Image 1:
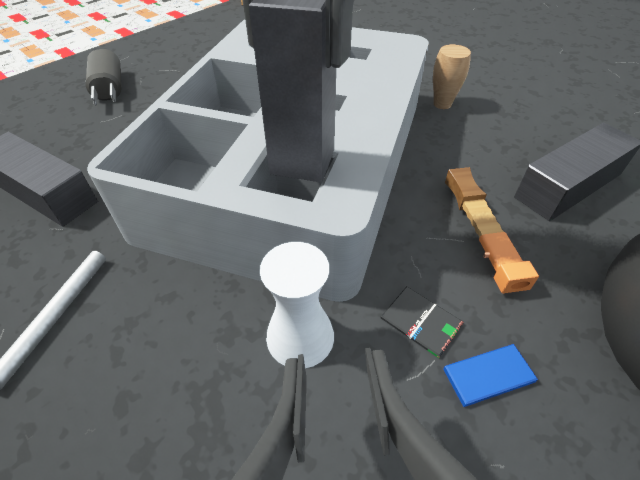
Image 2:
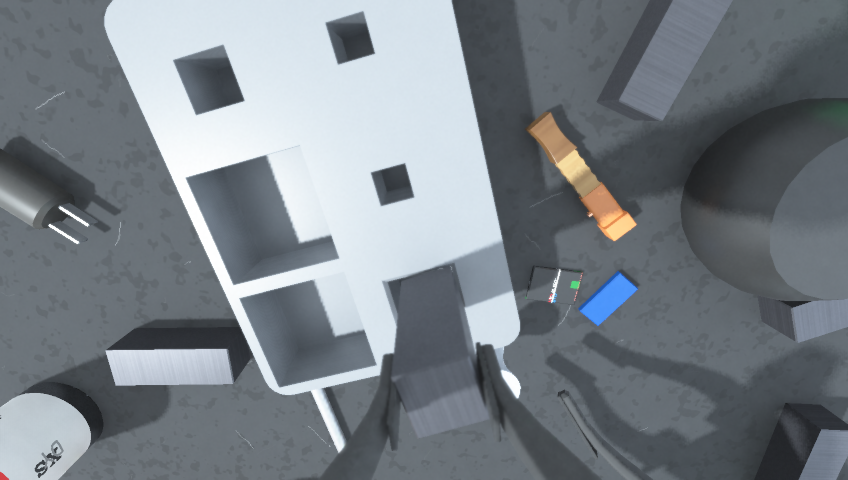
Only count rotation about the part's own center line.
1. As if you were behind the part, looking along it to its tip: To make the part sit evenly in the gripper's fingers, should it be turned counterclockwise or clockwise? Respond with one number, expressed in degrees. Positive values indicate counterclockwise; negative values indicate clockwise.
-13
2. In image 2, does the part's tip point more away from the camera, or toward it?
Away
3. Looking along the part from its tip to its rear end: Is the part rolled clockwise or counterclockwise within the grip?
Clockwise
